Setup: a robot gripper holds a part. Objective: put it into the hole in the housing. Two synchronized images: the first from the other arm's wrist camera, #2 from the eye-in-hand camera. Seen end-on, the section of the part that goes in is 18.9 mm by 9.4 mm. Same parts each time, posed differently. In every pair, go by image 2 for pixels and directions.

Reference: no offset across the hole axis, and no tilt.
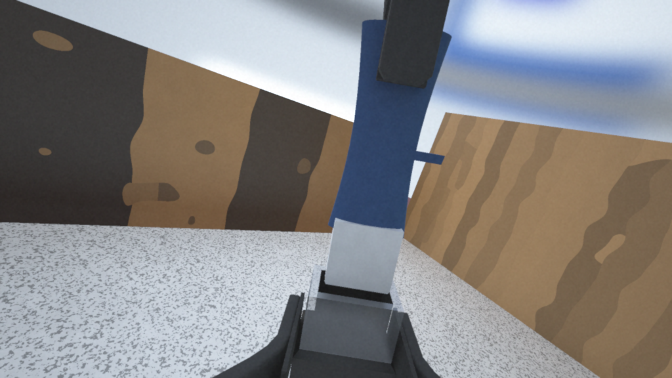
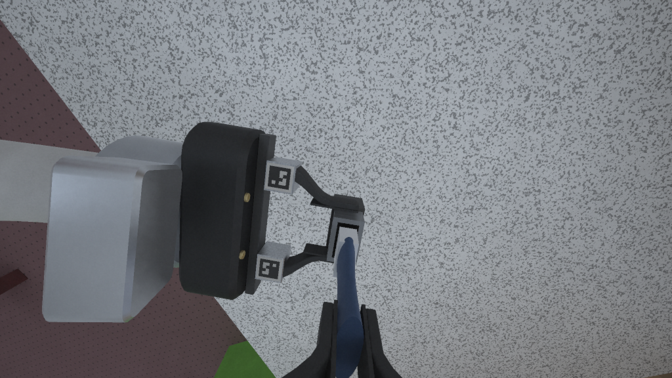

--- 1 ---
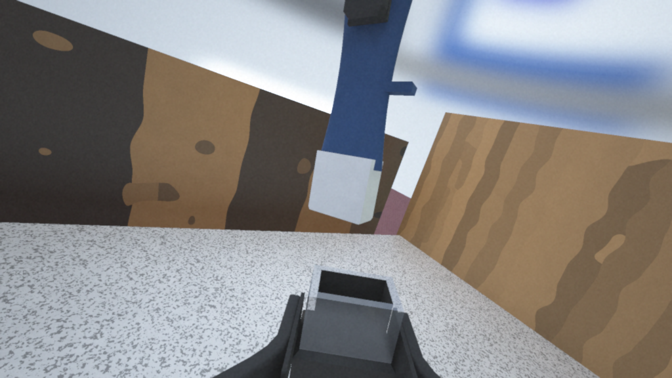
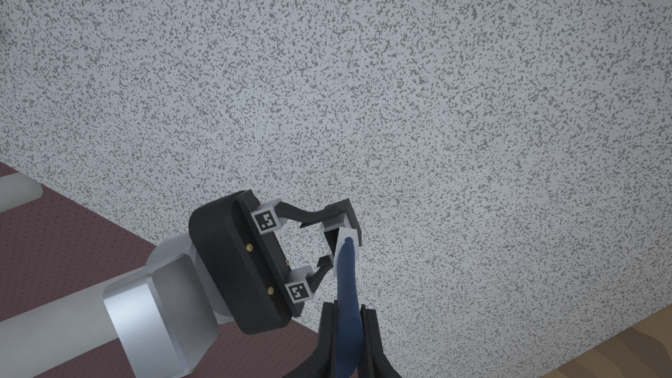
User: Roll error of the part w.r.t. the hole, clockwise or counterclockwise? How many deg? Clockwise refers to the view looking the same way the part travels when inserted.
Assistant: clockwise, 30°
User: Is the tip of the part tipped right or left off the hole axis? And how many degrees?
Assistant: left, 4°
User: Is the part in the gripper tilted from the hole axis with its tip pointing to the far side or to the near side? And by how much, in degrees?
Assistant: far side, 2°
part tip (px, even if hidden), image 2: (345, 243)
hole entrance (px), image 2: (338, 244)
